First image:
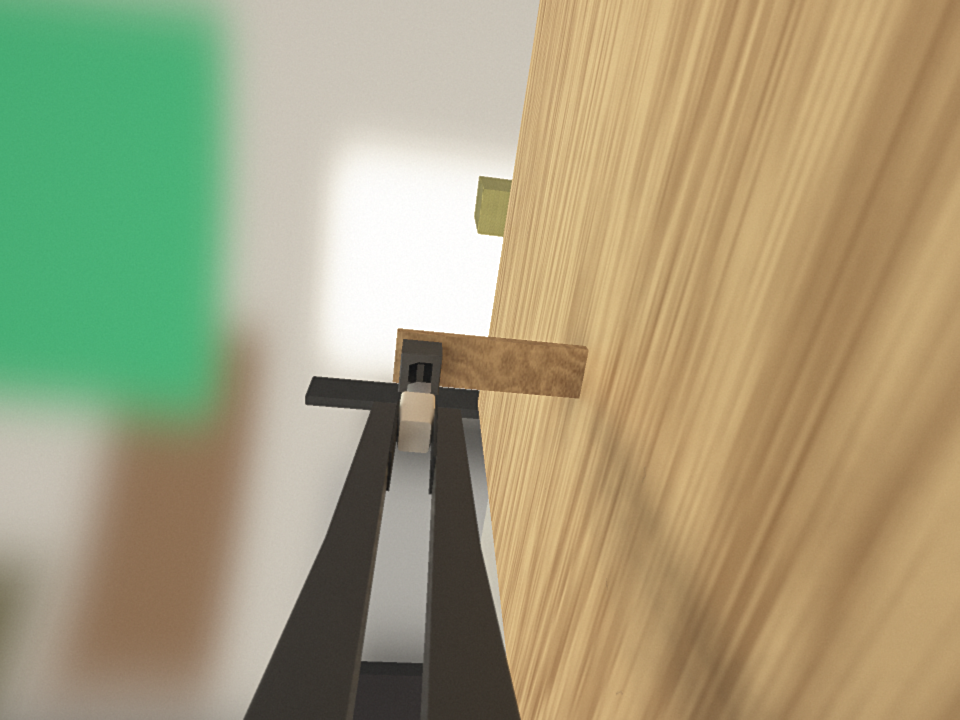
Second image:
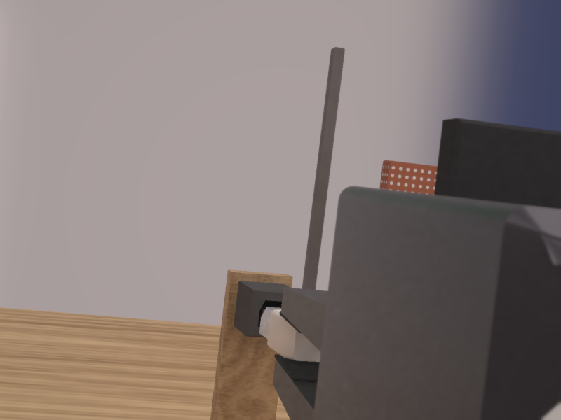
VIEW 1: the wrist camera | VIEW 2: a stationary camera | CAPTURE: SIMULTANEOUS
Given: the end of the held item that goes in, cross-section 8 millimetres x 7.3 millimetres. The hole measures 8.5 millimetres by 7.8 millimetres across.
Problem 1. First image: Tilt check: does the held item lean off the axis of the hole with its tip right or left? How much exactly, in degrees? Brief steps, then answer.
Tip at (418, 393)
30 mm back along its center line: (414, 435)
If it were straight, that would be at (416, 435)
The difference has a component of 2.3 px left
At about 3.66 px/mm, that's 2.3 / 3.66 = 0.6 mm
Its back end leans asin(0.6 / 30) = 1° that way, so its tip points right
Final answer: right, 1°

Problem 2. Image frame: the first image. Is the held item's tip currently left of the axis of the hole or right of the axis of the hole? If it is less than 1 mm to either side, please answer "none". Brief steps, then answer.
Tip at (418, 393), hole at (420, 374)
Gap along the axis ≈ 9.8 mm
Pushed straight in, it lands at (419, 382)
Its miss has a component of 0.8 px left
Scale that way ≈ 3.0 px/mm
Offset = 0.8 / 3.0 = 0.3 mm
Final answer: none

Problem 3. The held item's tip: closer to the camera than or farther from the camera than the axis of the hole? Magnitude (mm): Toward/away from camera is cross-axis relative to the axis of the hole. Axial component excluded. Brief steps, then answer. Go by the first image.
The first image: tip at (418, 393), hole at (420, 374)
The second image: tip at (274, 320), hole at (273, 314)
Let g be the gap along the axis, d the offset away from the first image's camera, and s the offset to the right in the first image
s ≈ -0.3 mm
In the first image it looks 6.2 mm out along the axis: 0.36 g + 0.93 d = 6.2
In the second image it looks 1.1 mm out along the axis: 0.36 g - 0.8 d + 0.49 s = 1.1
Solving: g = 9.8 mm, d = 2.9 mm
Final answer: farther, 2.9 mm

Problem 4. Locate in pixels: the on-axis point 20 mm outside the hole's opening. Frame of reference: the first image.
(419, 397)

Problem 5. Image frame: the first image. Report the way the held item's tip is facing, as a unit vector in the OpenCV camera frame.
[-0.06, -0.33, 0.94]

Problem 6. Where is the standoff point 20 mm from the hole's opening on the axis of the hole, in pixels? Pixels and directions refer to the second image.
(296, 329)

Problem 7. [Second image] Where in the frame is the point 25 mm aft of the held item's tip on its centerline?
(304, 339)

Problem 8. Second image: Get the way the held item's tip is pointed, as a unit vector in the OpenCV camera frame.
[-0.31, -0.07, 0.95]

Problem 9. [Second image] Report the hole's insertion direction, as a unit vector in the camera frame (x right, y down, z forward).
[-0.31, -0.09, 0.95]

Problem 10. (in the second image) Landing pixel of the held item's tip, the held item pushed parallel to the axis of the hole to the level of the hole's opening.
(264, 313)

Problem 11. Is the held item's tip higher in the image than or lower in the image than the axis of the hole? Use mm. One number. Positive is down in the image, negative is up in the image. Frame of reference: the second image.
-0.5

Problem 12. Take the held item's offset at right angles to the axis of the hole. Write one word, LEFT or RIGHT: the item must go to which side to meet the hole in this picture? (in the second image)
RIGHT
